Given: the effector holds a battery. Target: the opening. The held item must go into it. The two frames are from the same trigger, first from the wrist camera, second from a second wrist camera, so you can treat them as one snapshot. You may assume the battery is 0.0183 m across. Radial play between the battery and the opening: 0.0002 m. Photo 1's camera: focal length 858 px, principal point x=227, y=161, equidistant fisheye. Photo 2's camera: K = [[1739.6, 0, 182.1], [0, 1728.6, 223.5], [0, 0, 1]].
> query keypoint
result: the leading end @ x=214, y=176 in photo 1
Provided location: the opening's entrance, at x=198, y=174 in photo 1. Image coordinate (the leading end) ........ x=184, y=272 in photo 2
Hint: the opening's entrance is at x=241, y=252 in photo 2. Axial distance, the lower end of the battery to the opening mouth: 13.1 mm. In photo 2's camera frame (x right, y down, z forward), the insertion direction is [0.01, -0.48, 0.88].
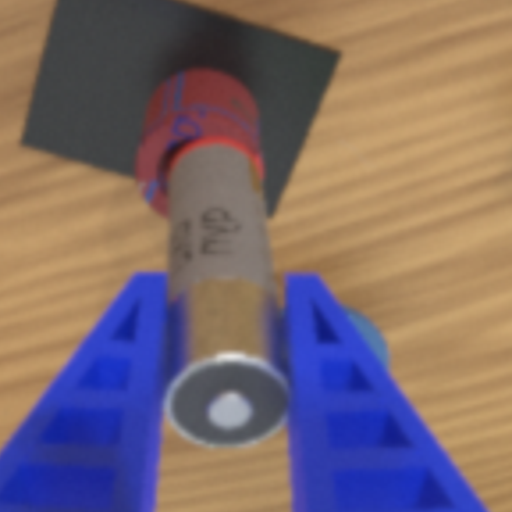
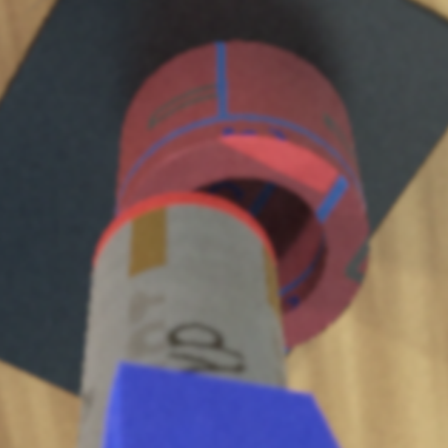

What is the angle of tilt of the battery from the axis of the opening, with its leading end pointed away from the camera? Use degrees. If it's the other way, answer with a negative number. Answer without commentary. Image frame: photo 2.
2.8
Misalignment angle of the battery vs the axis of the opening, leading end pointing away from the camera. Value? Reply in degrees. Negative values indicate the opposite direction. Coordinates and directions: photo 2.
2.8
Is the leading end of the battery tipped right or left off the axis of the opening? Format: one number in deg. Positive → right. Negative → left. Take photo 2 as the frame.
-0.5
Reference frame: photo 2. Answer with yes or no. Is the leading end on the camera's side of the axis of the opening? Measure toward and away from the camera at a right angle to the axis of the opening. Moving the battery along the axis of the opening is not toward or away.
Yes
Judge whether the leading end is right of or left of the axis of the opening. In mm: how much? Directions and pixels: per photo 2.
6 mm left
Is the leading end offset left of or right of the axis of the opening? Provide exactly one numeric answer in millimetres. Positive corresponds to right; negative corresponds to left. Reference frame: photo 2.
-6
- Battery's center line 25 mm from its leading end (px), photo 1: x=218, y=246
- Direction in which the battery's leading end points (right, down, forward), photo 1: [-0.04, -0.48, 0.88]
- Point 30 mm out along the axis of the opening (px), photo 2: x=249, y=410
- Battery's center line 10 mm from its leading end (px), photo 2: x=185, y=320
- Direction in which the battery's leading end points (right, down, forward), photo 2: [0.00, -0.44, 0.90]
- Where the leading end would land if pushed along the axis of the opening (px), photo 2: x=185, y=211
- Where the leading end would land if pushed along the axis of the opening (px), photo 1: x=215, y=146
